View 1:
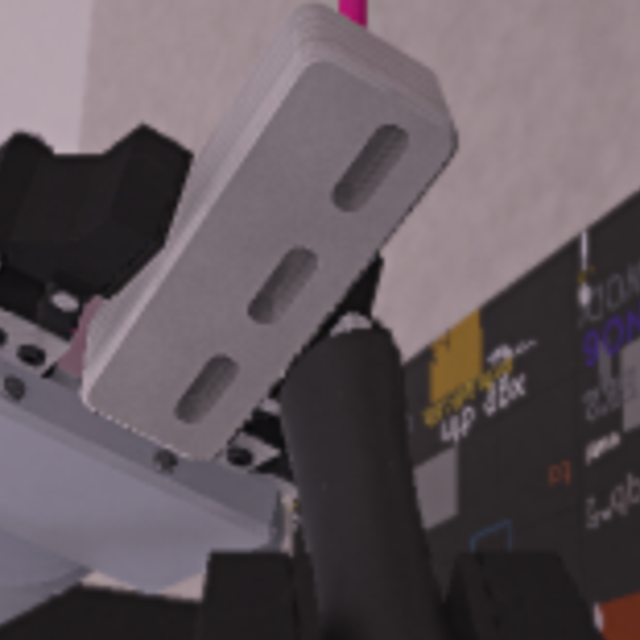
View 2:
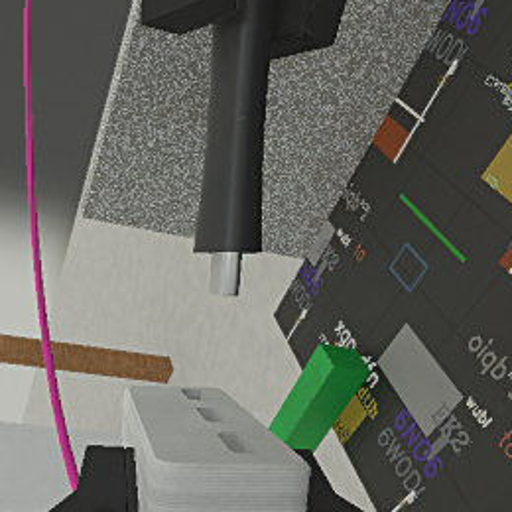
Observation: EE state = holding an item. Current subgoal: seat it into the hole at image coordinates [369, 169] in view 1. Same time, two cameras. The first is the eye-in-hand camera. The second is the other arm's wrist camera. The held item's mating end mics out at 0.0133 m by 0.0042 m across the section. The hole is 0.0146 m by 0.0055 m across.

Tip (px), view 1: (333, 350)
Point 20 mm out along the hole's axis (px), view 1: (385, 236)
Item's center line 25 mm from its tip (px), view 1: (351, 463)
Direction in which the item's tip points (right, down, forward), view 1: [0.05, -0.63, 0.77]
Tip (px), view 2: (223, 294)
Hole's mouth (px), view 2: (194, 394)
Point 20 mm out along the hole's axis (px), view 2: (199, 314)
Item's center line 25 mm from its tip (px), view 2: (232, 174)
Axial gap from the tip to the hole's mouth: 2.55 cm
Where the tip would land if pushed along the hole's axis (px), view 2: (215, 407)
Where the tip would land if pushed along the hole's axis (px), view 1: (319, 258)
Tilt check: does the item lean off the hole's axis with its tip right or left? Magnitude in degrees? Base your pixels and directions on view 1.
0°
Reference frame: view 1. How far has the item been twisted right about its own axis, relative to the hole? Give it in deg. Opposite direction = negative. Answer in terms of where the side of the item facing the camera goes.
0
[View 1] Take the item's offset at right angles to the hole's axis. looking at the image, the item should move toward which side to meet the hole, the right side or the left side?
the right side
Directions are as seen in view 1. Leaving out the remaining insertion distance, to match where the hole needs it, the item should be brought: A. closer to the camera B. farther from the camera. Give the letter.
A
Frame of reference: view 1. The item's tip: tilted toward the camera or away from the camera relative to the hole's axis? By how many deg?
0°
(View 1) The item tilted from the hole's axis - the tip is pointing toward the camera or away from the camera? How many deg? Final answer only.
0°
